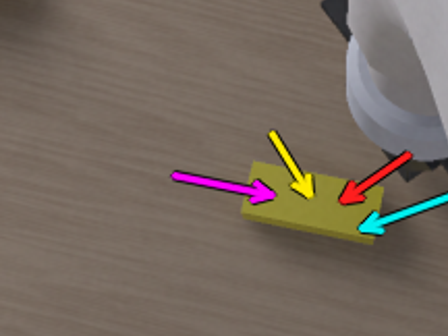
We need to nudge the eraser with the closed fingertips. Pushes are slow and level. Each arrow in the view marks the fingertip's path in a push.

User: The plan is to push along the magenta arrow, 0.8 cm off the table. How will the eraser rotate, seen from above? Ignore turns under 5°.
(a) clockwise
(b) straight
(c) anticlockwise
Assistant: b
